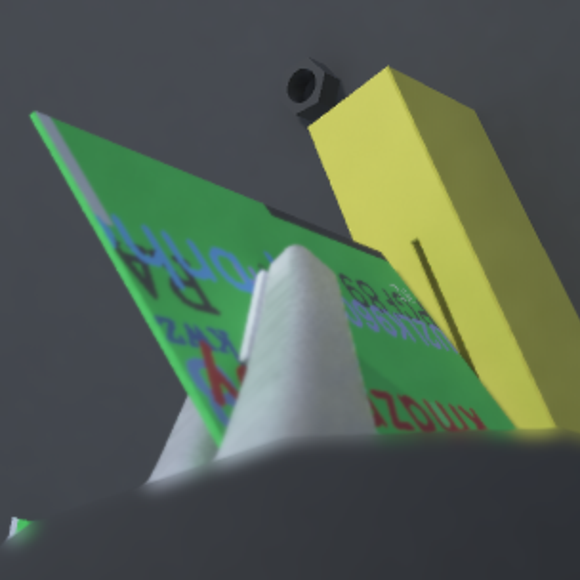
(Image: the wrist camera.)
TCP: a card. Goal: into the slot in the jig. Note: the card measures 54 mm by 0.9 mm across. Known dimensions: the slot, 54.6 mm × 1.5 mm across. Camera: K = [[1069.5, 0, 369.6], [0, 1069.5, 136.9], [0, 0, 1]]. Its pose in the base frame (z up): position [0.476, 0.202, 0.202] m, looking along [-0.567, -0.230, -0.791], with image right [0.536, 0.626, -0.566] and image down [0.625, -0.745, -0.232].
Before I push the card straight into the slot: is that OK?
Not yet. Tilt the card's back end 3 degrees down in the image and 5 degrees away from the camera, pivoting on its tip. Twist it 14 degrees clockwise, as seen from its back end. Shift the card 1.4 mm down in the image. Then guide it straight in.

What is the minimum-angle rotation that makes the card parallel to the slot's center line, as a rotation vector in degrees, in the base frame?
[5, -1, 0]
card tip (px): (464,364)
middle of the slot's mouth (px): (472,374)
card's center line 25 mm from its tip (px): (396,346)
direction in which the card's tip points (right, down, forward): [0.49, 0.28, 0.82]
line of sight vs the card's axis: 25 degrees
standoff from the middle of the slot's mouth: 3.1 mm
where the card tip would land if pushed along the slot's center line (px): (473,366)
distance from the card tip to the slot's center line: 1.4 mm
